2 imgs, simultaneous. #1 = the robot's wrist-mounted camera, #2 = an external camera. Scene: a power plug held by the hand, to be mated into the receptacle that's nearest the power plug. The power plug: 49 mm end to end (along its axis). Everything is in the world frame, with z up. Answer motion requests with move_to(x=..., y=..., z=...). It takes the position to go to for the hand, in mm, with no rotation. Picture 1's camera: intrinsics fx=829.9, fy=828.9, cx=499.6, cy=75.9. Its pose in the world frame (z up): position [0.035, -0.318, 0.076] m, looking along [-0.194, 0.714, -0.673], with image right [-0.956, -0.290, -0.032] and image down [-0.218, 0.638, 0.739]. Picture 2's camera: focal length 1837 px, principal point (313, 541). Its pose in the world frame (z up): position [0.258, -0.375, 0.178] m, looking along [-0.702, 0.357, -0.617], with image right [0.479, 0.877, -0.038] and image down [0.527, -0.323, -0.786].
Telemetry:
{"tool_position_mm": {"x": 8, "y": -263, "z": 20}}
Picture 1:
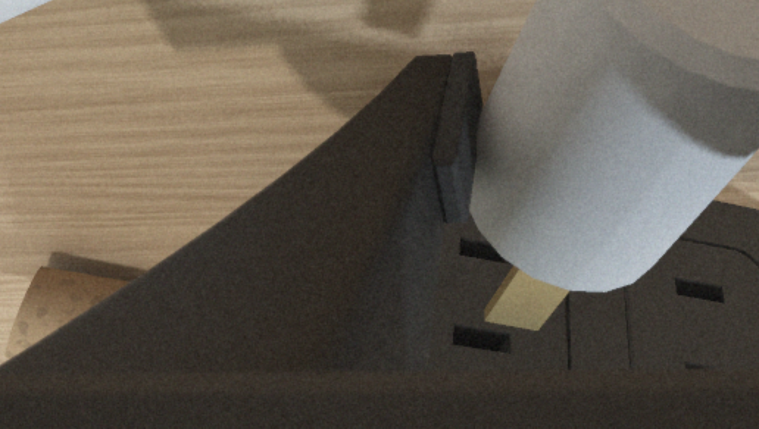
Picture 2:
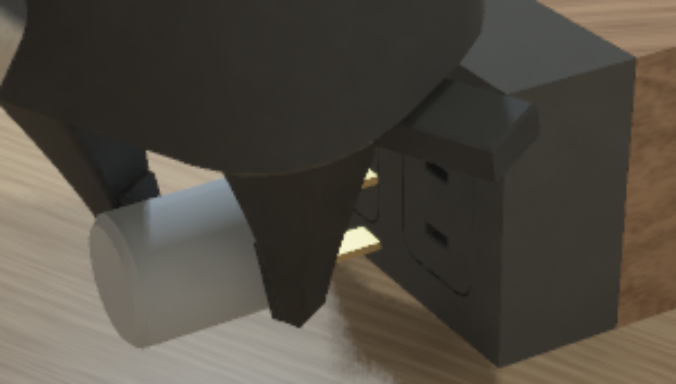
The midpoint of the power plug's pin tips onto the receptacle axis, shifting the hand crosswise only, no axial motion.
move_to(x=8, y=-263, z=16)
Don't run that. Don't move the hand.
move_to(x=8, y=-263, z=20)
